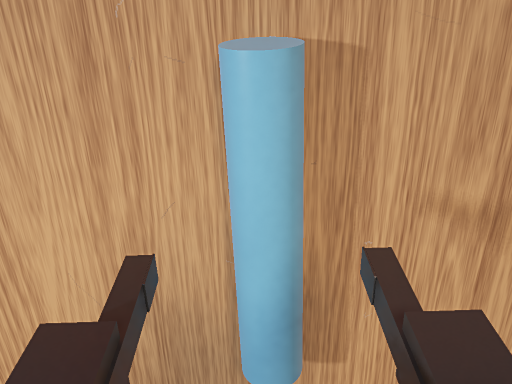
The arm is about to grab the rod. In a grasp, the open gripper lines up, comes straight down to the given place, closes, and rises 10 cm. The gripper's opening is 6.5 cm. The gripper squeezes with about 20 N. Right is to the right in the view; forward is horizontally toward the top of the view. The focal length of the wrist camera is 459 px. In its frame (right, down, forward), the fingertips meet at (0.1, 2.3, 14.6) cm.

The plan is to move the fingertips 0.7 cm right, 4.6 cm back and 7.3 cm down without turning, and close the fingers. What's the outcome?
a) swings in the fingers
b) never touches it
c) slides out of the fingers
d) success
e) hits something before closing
c

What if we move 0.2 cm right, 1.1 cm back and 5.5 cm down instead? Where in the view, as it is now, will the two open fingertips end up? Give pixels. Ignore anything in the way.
(185, 213) and (334, 208)

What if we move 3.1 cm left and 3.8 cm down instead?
(94, 209) and (259, 204)

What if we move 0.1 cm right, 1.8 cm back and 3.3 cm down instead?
(179, 256) and (341, 251)

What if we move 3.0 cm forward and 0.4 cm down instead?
(149, 176) and (368, 169)
